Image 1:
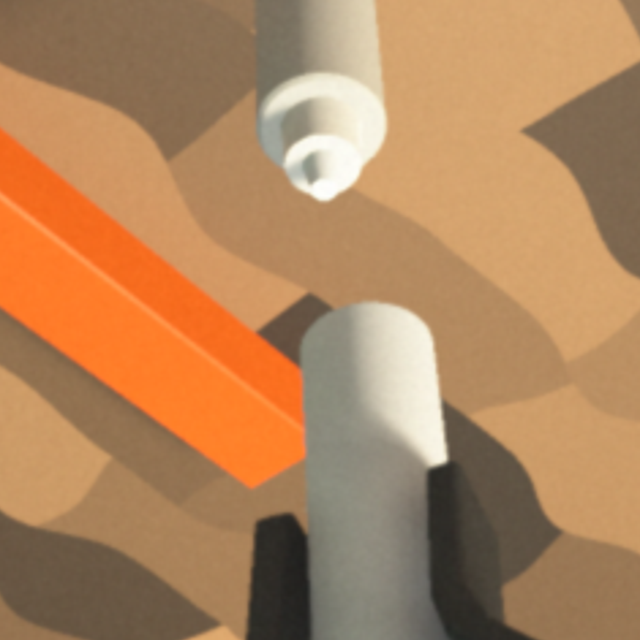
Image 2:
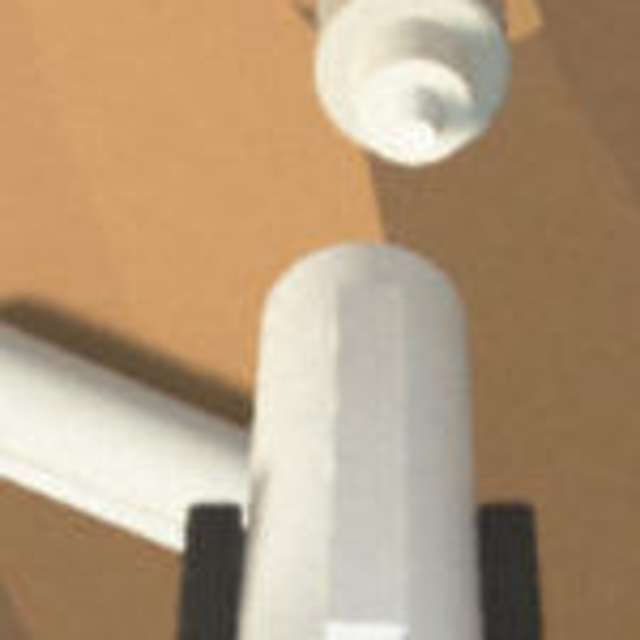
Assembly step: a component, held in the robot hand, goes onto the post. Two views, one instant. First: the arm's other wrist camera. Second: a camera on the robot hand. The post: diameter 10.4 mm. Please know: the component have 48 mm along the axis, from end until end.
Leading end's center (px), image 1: (366, 349)
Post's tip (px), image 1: (324, 189)
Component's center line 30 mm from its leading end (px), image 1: (383, 564)
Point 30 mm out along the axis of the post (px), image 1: (333, 362)
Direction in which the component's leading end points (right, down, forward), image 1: [-0.06, -0.72, 0.70]
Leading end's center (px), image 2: (364, 329)
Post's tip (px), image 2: (415, 138)
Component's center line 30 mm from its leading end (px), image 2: (361, 581)
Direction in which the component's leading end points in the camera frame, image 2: [0.01, -0.52, 0.85]
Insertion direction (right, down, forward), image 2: [0.00, -0.52, 0.85]
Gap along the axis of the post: 29.7 mm
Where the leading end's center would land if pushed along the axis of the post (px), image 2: (365, 140)
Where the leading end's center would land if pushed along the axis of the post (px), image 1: (354, 178)
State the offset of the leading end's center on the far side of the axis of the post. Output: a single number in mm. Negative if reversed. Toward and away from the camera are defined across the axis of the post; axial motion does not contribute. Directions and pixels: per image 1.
-1.5
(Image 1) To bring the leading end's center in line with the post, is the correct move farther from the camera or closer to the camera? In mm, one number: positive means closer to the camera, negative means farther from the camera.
-1.5
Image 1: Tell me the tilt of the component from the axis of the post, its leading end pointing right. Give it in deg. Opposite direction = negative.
0
